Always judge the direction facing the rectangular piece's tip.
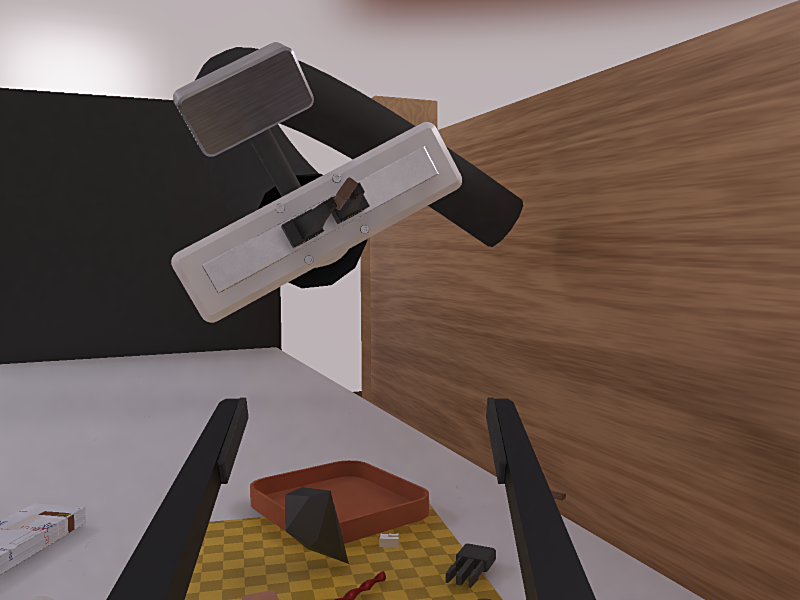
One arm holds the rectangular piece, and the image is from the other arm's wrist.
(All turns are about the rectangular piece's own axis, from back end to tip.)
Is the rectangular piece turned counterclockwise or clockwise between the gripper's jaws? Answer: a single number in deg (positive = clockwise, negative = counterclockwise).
-26
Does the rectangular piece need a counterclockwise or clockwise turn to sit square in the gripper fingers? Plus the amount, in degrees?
26 deg clockwise
